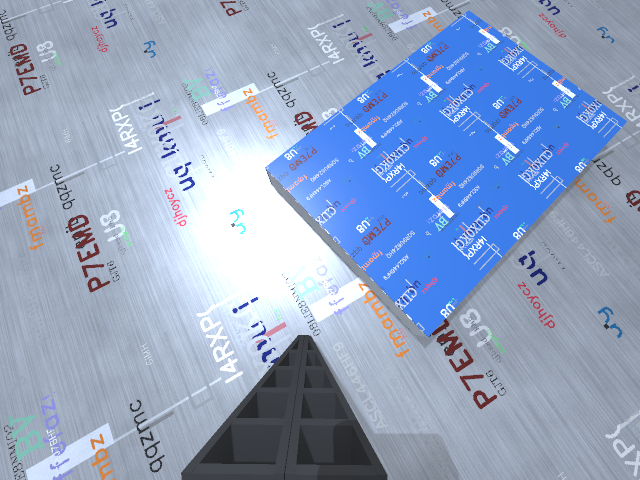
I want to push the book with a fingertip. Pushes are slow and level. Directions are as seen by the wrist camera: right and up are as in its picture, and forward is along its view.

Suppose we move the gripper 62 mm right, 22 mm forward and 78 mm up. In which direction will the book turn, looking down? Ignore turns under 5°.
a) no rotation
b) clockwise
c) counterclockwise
a
